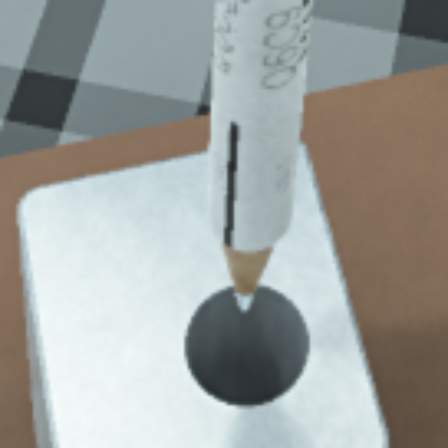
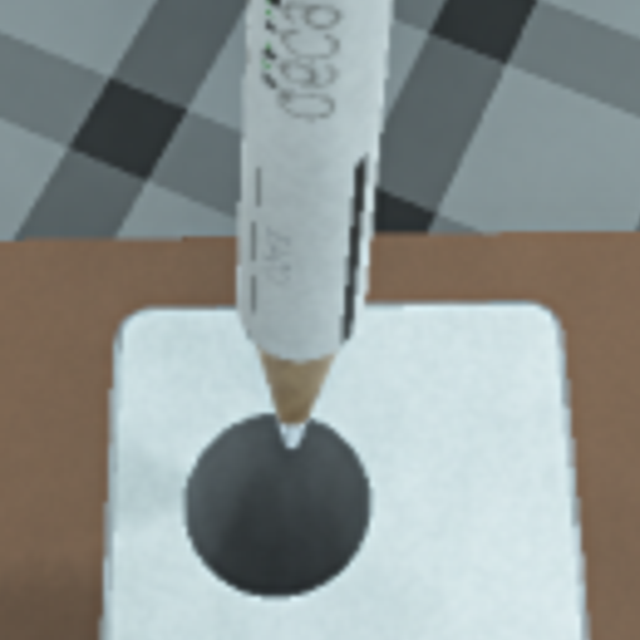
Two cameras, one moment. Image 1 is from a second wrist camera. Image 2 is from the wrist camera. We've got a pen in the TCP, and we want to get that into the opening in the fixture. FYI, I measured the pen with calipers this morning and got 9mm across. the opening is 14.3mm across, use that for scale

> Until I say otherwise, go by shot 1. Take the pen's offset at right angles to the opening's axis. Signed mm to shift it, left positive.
-1 mm
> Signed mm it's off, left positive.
1 mm
